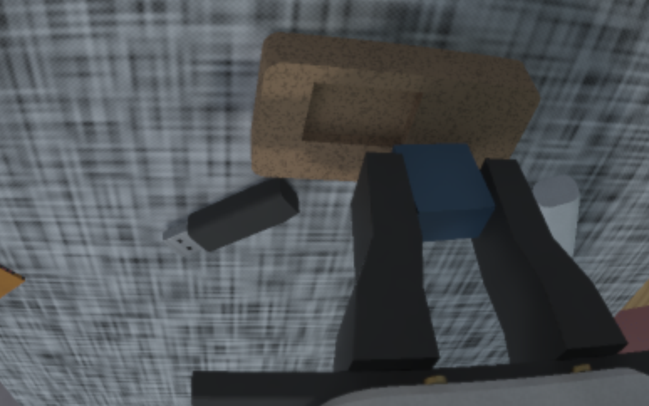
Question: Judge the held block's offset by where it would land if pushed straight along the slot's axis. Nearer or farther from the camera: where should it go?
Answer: nearer
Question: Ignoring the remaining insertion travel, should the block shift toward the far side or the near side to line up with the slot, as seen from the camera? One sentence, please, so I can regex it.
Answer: It should shift toward the near side.
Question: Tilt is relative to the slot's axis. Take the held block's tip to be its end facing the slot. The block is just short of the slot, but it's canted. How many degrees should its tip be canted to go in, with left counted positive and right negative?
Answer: -5°
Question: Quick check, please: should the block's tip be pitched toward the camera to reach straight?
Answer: No
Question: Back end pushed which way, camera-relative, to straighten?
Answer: Toward the camera.
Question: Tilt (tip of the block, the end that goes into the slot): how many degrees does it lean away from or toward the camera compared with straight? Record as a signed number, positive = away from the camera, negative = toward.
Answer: -3°
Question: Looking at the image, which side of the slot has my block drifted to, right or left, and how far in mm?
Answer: Right, 14.0 mm
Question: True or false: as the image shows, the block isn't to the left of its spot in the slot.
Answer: True
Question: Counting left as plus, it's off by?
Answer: -14.0 mm
